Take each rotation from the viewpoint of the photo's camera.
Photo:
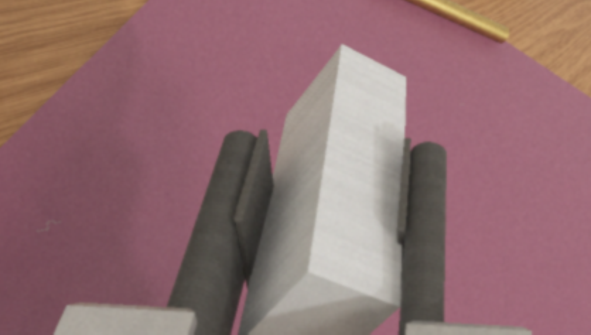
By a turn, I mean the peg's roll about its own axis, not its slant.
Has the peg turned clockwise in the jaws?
Yes
